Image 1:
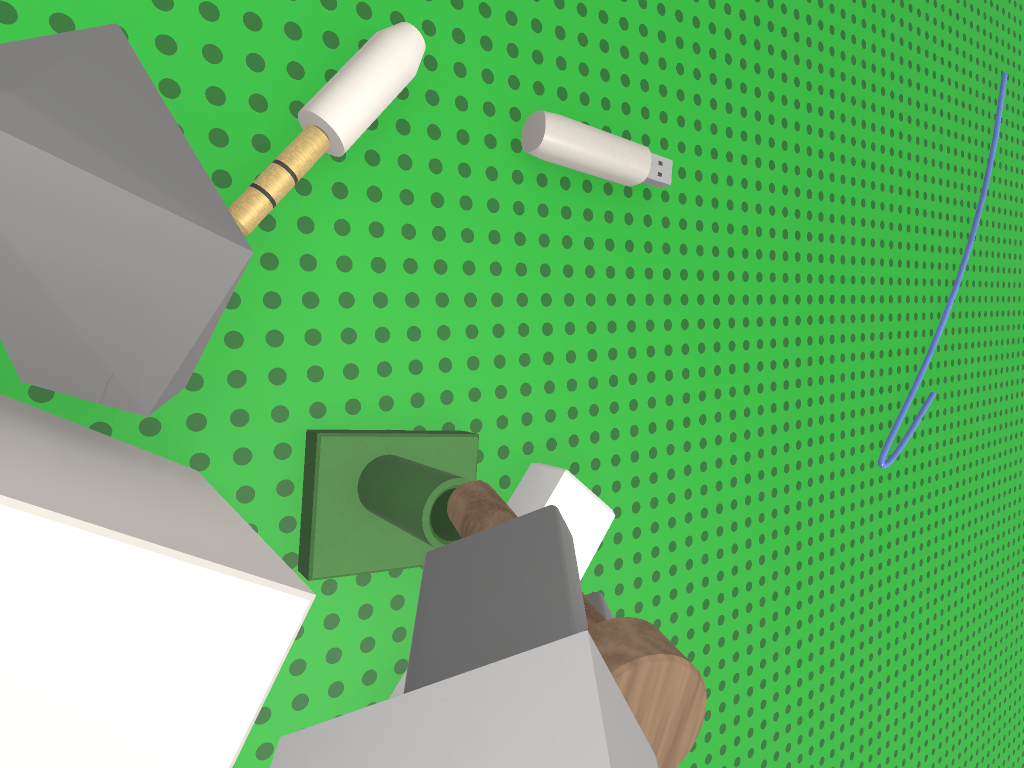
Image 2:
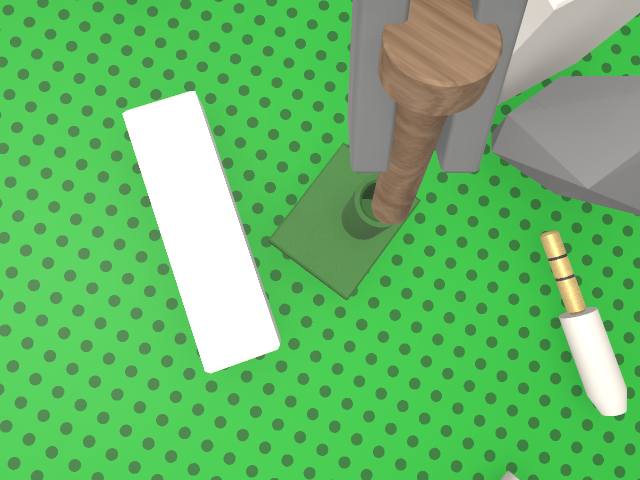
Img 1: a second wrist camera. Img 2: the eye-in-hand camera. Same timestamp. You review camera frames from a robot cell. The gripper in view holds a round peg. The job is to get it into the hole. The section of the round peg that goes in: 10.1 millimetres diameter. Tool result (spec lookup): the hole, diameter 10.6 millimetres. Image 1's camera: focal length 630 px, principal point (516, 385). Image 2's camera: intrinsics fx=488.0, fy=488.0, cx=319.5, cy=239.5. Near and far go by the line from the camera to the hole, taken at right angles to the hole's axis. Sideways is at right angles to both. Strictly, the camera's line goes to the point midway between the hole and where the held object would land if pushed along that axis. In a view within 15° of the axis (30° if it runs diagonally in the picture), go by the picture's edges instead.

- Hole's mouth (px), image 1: (456, 515)
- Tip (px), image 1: (472, 504)
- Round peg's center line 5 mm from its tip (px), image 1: (480, 516)
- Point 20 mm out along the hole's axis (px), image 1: (513, 540)
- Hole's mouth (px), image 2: (381, 200)
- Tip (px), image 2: (390, 207)
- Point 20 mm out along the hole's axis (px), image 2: (397, 185)
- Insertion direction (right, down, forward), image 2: [-0.06, 0.10, 0.99]
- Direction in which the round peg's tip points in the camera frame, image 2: [0.00, 0.37, 0.93]
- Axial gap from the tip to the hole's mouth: 4.1 mm
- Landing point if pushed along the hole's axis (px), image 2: (387, 209)
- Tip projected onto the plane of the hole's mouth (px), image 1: (461, 500)

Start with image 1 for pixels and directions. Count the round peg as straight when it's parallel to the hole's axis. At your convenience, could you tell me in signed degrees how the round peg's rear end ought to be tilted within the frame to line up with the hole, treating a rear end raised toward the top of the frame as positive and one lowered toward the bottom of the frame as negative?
+16°

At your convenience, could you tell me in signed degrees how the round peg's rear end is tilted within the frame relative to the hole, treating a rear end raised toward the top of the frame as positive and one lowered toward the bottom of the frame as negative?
-16°

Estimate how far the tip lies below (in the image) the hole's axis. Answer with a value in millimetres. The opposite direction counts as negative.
-3.0

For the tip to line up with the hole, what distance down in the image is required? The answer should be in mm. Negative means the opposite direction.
3.0

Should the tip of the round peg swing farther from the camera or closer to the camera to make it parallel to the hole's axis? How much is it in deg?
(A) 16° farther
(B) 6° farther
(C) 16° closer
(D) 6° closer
D
